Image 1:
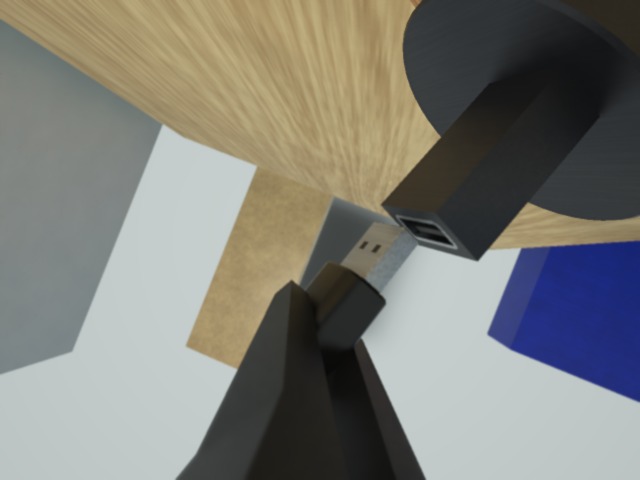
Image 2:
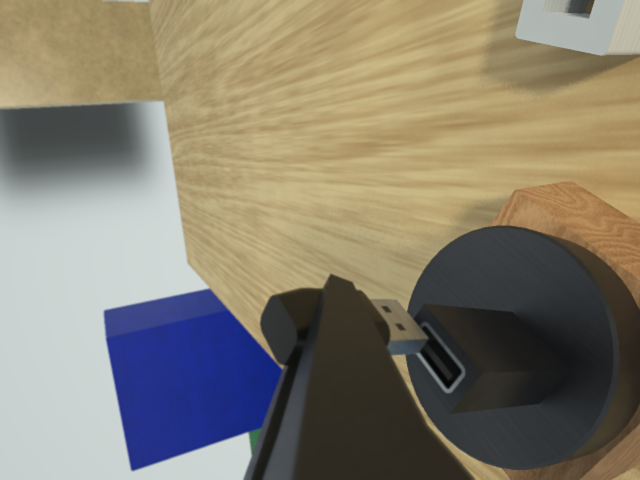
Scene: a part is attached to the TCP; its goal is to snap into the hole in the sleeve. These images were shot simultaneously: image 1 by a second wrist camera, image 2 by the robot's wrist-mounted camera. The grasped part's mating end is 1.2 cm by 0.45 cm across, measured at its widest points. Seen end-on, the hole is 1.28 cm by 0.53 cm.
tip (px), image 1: [396, 231]
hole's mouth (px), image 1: [425, 231]
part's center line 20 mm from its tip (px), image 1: [330, 314]
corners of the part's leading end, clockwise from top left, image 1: [374, 221], [404, 226], [420, 242], [388, 235]
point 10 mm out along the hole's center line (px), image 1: [387, 273]
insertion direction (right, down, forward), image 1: [0.67, -0.74, 0.13]
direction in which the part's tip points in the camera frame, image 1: [0.63, -0.77, 0.14]
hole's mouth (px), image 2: [436, 356]
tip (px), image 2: [407, 325]
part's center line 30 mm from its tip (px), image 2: [288, 328]
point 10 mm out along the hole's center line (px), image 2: [401, 356]
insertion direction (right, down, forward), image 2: [0.80, 0.14, 0.59]
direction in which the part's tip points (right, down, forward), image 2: [0.80, 0.09, 0.59]
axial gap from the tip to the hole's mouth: 1.4 mm
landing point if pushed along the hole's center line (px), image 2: [411, 325]
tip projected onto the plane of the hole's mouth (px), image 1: [400, 225]

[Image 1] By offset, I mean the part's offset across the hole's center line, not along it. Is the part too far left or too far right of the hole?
left

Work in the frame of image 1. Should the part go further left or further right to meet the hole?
right

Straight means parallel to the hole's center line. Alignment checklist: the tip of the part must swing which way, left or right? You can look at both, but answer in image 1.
right

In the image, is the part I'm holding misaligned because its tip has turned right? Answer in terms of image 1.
No

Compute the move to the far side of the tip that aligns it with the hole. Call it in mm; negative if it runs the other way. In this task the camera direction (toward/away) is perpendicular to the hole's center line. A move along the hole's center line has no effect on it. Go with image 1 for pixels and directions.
-7.8

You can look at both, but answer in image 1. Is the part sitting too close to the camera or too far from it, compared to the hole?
Too far

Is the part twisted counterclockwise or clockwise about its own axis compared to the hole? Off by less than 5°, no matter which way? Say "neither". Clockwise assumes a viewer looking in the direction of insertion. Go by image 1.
neither

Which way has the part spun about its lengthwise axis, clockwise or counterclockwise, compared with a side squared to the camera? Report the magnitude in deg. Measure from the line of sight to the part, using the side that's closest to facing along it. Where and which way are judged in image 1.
clockwise, 26°
